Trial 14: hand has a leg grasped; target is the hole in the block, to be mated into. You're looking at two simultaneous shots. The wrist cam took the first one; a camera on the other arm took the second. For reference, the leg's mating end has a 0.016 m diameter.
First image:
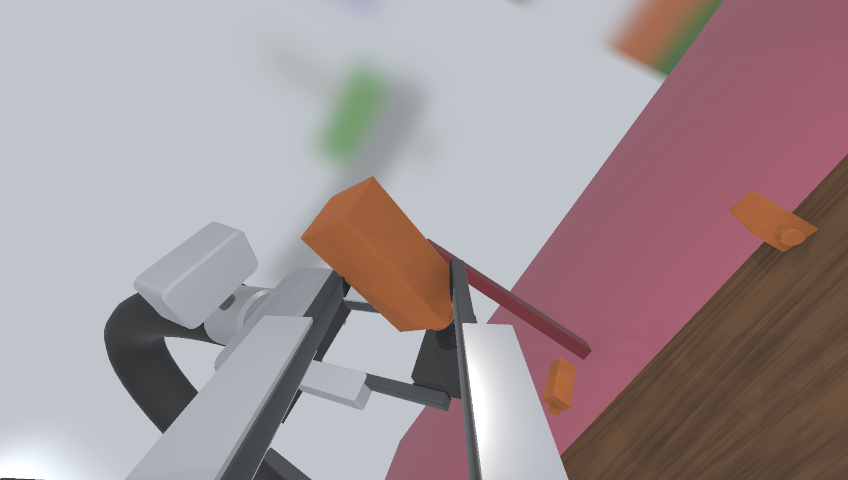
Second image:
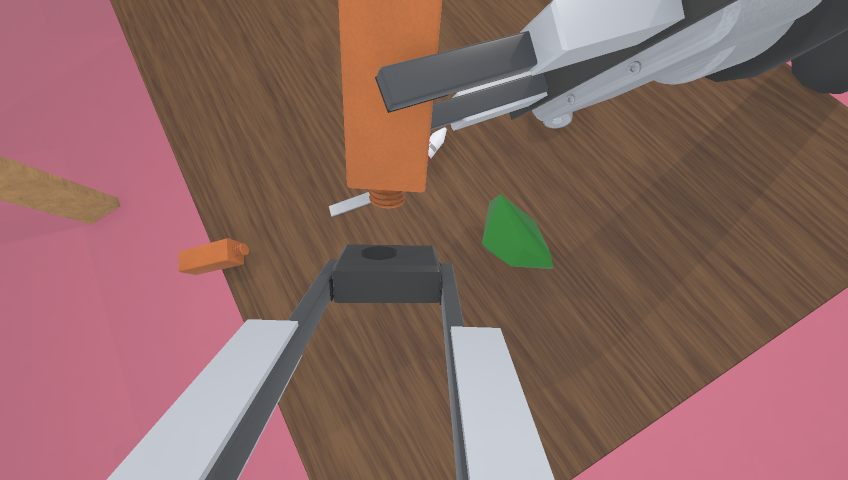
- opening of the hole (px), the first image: [449, 336]
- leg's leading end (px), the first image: [442, 317]
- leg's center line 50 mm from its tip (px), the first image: [382, 255]
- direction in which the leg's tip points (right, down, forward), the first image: [0.55, 0.67, 0.49]
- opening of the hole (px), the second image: [379, 252]
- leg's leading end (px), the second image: [387, 199]
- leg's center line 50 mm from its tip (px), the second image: [390, 71]
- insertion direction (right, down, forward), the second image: [-0.04, 0.95, 0.32]
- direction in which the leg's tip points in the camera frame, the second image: [-0.09, 0.79, 0.61]
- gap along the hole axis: 0.0239 m
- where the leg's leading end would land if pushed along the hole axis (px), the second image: [387, 250]
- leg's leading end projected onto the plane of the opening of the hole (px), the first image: [451, 342]

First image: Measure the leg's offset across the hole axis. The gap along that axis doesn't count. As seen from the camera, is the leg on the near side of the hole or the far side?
near

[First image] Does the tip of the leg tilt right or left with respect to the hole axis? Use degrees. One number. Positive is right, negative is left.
17

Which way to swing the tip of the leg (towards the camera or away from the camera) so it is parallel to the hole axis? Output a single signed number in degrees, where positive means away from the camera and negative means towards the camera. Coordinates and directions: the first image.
8
